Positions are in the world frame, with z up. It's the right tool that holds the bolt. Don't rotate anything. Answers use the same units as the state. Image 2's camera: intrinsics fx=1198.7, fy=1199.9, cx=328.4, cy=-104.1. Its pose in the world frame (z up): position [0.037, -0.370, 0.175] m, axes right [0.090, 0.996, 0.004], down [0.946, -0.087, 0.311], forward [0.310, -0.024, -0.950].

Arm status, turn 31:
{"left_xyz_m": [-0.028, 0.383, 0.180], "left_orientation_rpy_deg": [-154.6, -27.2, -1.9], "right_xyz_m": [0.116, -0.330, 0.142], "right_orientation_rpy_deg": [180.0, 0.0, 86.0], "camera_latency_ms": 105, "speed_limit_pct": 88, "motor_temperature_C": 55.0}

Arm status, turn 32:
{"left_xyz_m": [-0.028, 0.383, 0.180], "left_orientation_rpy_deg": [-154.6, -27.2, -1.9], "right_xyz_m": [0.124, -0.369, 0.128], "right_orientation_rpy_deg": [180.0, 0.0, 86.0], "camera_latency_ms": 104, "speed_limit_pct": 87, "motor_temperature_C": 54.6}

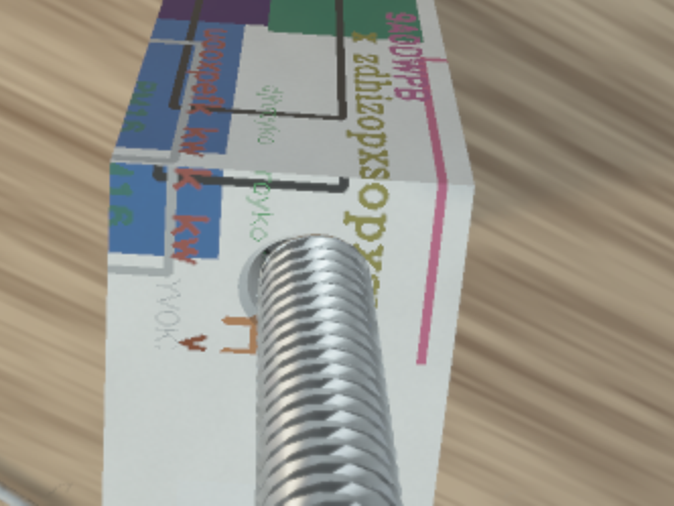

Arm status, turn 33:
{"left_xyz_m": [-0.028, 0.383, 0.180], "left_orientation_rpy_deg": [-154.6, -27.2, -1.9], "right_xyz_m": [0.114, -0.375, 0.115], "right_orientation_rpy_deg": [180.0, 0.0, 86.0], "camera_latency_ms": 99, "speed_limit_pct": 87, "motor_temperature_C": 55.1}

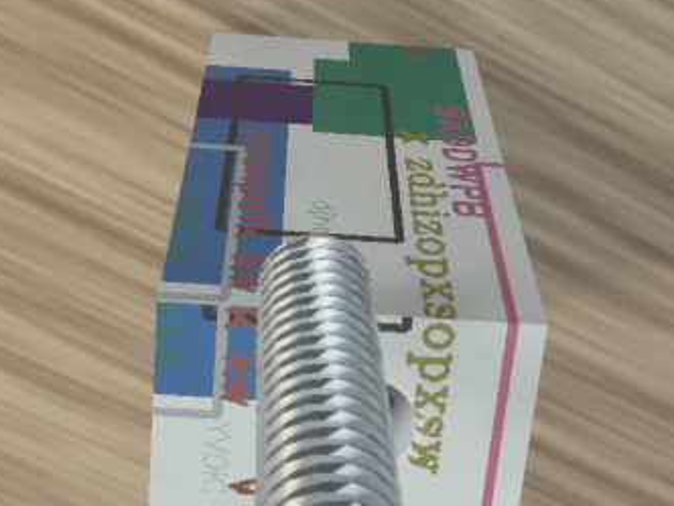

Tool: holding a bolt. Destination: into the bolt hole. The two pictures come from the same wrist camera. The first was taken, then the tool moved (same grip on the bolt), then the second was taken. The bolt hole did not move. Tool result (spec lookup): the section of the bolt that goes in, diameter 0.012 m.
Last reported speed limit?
87%
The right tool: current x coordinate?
0.114
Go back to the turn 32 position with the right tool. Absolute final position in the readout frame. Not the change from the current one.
[0.124, -0.369, 0.128]
